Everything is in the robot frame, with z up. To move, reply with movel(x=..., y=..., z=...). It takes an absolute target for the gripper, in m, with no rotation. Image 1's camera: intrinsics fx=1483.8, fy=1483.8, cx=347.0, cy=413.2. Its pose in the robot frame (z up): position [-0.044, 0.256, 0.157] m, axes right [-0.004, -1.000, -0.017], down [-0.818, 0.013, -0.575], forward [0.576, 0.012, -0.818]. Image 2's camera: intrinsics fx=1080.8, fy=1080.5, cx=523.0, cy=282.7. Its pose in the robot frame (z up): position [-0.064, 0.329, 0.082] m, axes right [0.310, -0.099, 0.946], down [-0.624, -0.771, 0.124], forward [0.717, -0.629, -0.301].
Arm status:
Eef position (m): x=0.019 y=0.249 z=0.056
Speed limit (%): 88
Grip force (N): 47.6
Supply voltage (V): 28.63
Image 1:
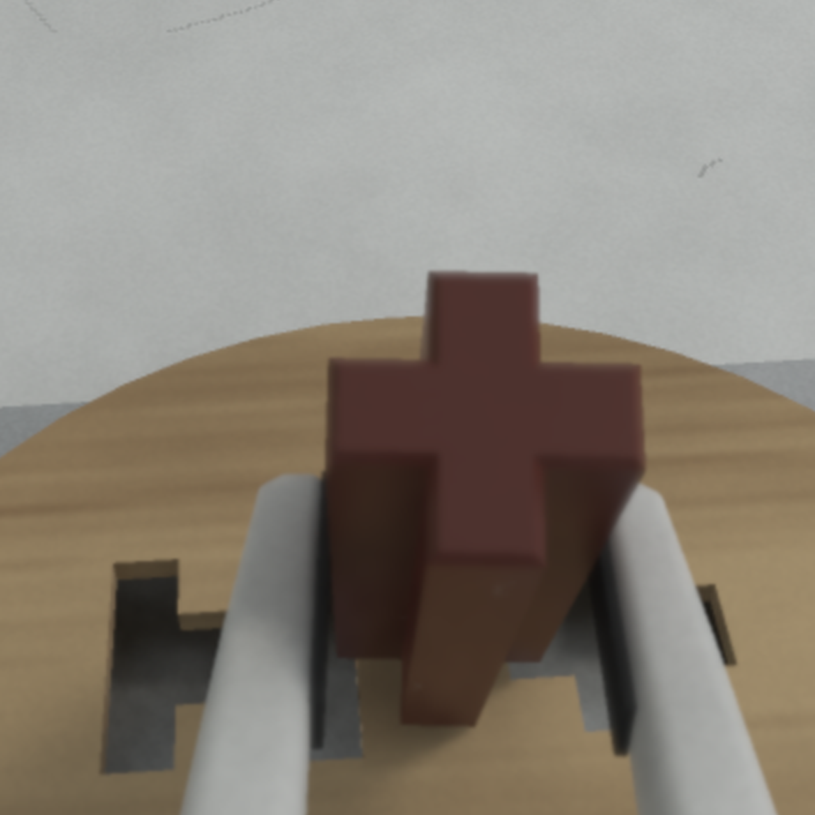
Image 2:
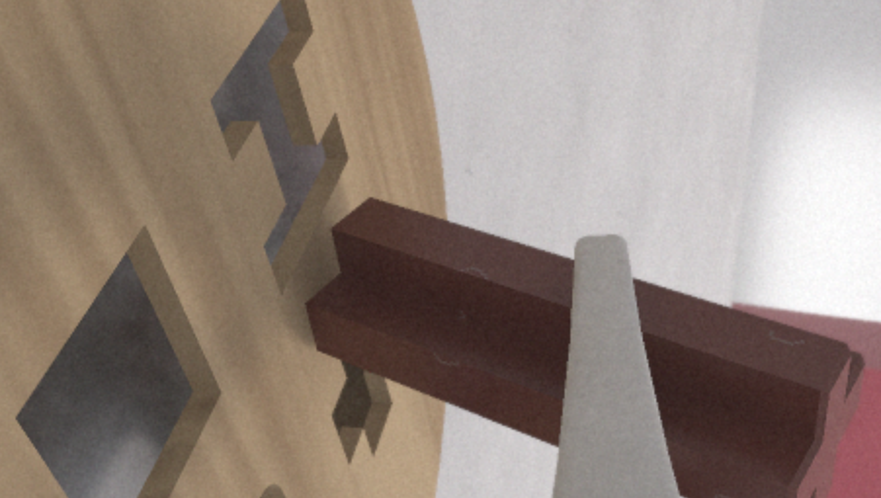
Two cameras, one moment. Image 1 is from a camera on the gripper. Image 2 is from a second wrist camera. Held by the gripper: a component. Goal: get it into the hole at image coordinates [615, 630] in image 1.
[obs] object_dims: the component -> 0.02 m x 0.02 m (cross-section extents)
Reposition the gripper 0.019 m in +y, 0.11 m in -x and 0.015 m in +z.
movel(x=-0.091, y=0.268, z=0.071)

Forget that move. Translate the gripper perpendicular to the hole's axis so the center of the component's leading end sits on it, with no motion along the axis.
movel(x=0.021, y=0.231, z=0.056)

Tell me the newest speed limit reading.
88%
